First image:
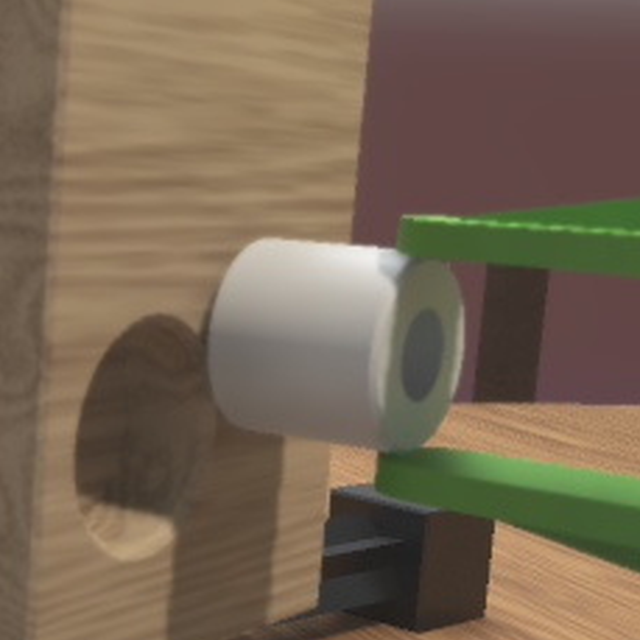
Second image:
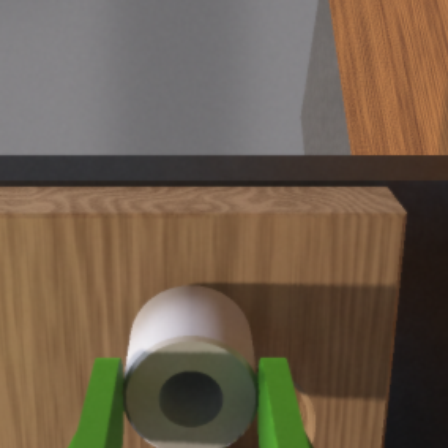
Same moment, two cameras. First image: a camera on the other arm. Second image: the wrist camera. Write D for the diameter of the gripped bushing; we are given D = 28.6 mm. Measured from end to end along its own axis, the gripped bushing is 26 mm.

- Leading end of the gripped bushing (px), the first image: (259, 334)
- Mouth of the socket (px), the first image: (149, 438)
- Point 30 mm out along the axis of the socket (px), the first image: (339, 472)
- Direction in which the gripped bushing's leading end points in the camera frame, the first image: [-0.78, -0.16, 0.61]
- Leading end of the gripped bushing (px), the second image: (190, 341)
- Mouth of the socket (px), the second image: (245, 426)
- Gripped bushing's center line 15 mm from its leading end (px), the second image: (190, 372)
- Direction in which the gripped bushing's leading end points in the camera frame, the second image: [0.00, -0.36, 0.93]
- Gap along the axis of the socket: 2 mm
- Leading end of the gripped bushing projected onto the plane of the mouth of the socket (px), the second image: (190, 337)
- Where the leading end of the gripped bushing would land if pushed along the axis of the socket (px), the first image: (248, 333)
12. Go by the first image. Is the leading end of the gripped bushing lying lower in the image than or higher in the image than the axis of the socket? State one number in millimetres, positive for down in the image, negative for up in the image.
-17
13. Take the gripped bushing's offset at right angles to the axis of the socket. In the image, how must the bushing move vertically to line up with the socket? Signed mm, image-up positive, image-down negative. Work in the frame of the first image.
-17 mm
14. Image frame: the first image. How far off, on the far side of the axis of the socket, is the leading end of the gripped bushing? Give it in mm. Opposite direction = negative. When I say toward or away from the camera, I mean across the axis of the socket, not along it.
+22
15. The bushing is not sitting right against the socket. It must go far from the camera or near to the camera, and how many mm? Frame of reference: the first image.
Near to the camera, by 22 mm.
